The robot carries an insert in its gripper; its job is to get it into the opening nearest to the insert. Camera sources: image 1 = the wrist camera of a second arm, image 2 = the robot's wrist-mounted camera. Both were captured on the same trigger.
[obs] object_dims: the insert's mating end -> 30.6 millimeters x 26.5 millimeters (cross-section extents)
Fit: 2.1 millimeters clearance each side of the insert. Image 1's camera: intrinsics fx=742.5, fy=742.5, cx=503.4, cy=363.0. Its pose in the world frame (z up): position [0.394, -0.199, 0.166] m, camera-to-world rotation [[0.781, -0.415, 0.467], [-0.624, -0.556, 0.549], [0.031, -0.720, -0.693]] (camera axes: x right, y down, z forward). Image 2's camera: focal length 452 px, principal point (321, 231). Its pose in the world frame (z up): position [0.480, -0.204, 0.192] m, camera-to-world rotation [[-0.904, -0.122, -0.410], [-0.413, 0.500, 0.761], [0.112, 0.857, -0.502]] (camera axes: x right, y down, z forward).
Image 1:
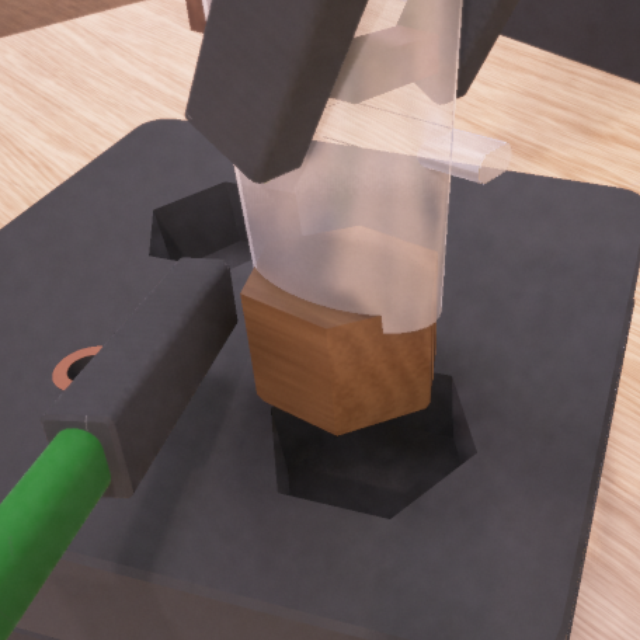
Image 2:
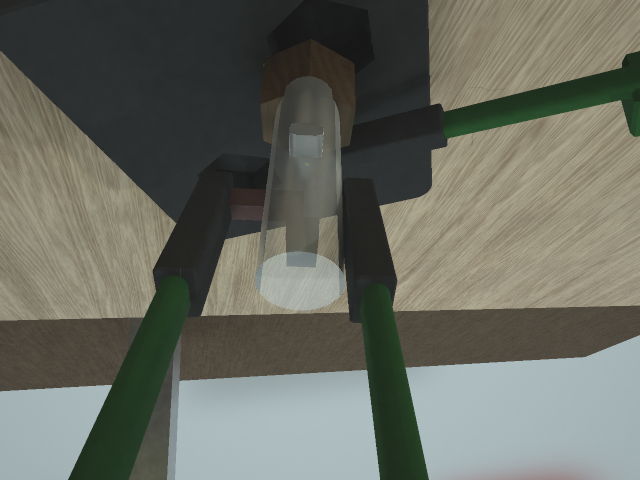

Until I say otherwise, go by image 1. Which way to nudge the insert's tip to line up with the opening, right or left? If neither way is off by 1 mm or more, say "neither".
right

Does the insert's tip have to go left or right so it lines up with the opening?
right

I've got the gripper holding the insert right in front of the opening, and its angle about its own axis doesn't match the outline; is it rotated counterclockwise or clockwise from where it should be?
It's rotated 16° clockwise from where it should be.

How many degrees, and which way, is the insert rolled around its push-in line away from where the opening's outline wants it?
16° clockwise.

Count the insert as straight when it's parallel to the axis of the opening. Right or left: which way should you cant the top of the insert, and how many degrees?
Left, 4 degrees

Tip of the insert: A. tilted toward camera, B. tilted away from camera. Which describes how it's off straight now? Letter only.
A

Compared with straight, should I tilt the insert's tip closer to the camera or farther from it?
Farther from the camera.

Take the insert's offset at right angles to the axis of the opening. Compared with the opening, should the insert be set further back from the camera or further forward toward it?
Further forward

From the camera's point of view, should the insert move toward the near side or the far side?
Toward the near side.

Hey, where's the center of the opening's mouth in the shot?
(371, 429)

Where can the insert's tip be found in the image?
(352, 376)

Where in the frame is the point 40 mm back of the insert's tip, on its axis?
(335, 136)

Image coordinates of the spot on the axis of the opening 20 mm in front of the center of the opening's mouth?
(358, 338)

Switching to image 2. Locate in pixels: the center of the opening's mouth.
(322, 49)

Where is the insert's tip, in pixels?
(309, 78)

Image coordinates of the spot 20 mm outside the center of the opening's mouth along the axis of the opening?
(330, 94)

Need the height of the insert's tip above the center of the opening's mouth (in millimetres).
5 mm

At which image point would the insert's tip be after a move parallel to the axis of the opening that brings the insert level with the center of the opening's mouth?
(307, 67)

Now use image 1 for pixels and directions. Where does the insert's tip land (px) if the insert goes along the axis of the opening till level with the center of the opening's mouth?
(355, 398)
